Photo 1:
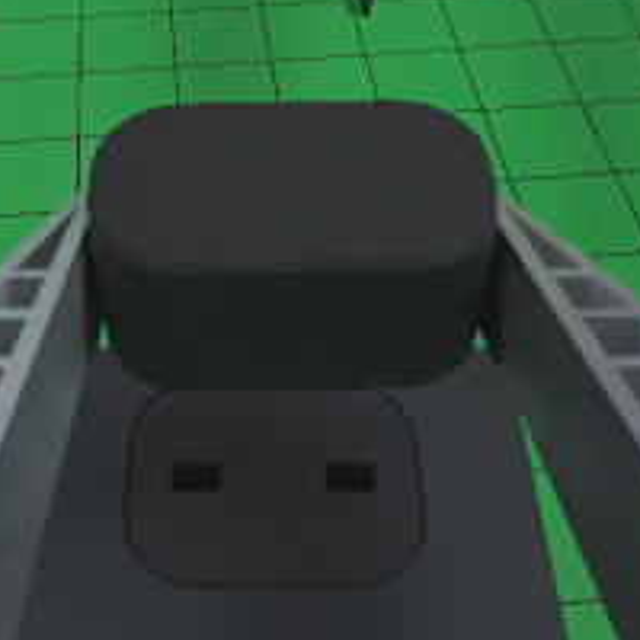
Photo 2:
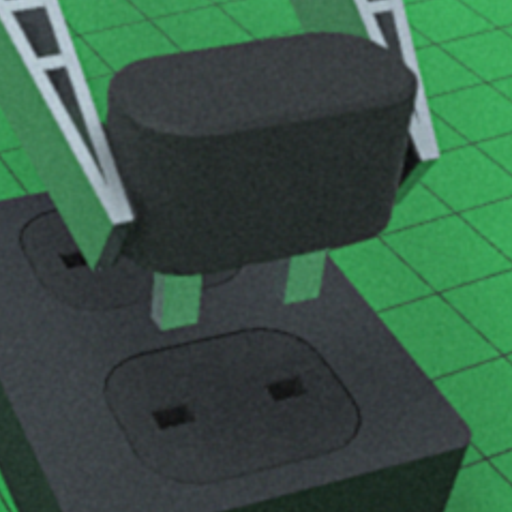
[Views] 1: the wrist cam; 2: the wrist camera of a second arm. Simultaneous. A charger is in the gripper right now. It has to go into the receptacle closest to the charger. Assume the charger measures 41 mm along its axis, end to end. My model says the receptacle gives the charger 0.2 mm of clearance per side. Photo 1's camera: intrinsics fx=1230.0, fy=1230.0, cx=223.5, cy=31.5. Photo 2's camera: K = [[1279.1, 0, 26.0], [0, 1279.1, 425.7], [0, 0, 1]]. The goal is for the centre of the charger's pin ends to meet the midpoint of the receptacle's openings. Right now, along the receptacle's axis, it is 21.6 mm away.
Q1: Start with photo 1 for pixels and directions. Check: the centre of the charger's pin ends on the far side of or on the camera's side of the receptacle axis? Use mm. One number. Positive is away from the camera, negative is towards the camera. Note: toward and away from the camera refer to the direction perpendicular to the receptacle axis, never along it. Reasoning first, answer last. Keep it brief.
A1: Photo 1: lower end at (290, 381), receptacle at (273, 475)
Photo 2: lower end at (235, 309), receptacle at (231, 401)
Let g be the gap along the axis, d the offset away from photo 1's camera, and s the offset to the right in photo 1
s ≈ 2.0 mm
In photo 1 it looks 11.8 mm out along the axis: 0.55 g + 0.84 d - 0.01 s = 11.8
In photo 2 it looks 15.1 mm out along the axis: 0.72 g - 0.6 d - 0.34 s = 15.1
Solving: g = 21.8 mm, d = -0.2 mm
=> -0.2

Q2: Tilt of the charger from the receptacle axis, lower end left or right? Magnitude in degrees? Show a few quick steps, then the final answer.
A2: Lower end at (290, 381)
30 mm back along its center line: (290, 237)
If it were straight, that would be at (294, 220)
The difference has a component of 3.8 px left
At about 8.57 px/mm, that's 3.8 / 8.57 = 0.4 mm
Its upper end leans asin(0.4 / 30) = 1° that way, so its lower end points right
=> Right, 1°

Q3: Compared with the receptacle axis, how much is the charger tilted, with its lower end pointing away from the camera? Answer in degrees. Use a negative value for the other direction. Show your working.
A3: If it were straight, the charger would be seen about 37° from end-on
It's seen about 32° from end-on
Its upper end leans 37 - 32 = 5° towards the camera, so its lower end points away from the camera
=> 5
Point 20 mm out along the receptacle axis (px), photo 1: (274, 387)
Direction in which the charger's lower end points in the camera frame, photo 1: [0.03, 0.75, 0.67]
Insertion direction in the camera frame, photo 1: [0.02, 0.80, 0.60]
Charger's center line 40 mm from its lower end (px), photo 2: (263, 81)
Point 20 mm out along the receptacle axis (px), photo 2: (245, 315)
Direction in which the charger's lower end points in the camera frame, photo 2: [0.00, 0.76, 0.65]
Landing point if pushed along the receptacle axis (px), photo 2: (220, 403)
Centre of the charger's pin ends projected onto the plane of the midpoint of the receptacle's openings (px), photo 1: (287, 476)

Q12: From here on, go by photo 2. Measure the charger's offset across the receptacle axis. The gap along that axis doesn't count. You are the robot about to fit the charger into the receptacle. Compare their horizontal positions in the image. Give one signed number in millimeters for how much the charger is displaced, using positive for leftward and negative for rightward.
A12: +1.8 mm

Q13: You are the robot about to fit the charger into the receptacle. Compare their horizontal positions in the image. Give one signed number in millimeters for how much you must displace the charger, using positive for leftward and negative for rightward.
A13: -1.8 mm

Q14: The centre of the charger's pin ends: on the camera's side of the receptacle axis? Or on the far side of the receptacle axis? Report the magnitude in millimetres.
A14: Camera's side, 0.8 mm
